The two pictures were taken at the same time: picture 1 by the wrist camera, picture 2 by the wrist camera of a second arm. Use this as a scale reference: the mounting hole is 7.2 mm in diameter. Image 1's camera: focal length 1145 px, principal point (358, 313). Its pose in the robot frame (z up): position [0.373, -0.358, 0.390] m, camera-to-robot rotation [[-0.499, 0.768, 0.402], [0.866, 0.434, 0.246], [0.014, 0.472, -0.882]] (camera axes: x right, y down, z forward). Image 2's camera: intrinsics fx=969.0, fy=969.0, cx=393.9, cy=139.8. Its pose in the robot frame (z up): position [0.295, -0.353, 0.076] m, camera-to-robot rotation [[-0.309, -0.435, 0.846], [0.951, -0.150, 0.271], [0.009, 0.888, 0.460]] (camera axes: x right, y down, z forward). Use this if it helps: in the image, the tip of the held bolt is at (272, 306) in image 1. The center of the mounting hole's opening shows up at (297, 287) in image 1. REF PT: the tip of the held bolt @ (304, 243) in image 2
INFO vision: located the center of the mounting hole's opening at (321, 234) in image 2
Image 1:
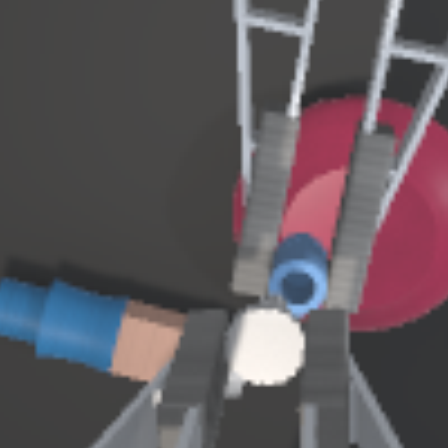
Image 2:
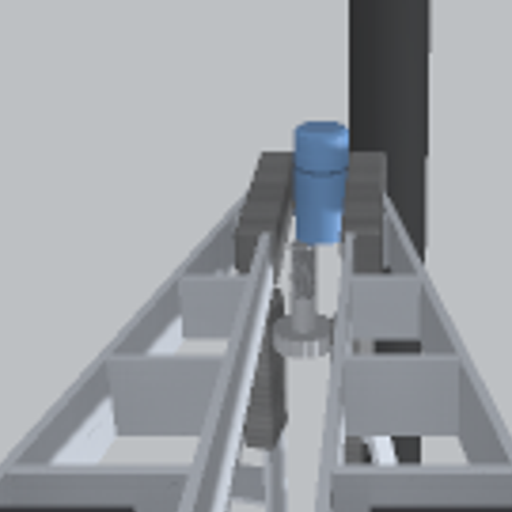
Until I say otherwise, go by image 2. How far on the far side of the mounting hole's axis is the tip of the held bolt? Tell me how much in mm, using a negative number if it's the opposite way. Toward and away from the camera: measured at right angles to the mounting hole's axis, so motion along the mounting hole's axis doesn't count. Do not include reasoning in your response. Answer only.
3.9
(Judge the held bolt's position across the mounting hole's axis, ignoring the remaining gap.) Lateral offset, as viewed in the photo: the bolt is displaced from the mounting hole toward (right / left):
Left
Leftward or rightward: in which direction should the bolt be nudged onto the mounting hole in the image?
Rightward
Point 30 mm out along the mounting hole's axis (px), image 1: (292, 336)
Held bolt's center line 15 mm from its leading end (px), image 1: (268, 330)
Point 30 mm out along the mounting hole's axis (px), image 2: (321, 359)
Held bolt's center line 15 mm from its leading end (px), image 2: (304, 305)
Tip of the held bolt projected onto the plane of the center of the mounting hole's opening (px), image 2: (303, 227)
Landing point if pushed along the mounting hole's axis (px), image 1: (273, 301)
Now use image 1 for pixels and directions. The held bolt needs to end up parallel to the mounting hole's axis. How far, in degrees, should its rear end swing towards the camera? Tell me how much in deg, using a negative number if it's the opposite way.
0
